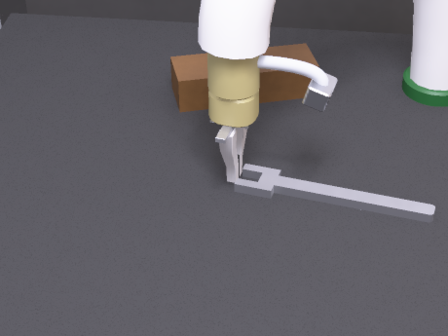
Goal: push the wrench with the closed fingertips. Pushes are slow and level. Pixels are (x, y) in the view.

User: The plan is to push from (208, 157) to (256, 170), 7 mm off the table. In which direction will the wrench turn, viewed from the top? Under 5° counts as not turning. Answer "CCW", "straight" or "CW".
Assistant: straight
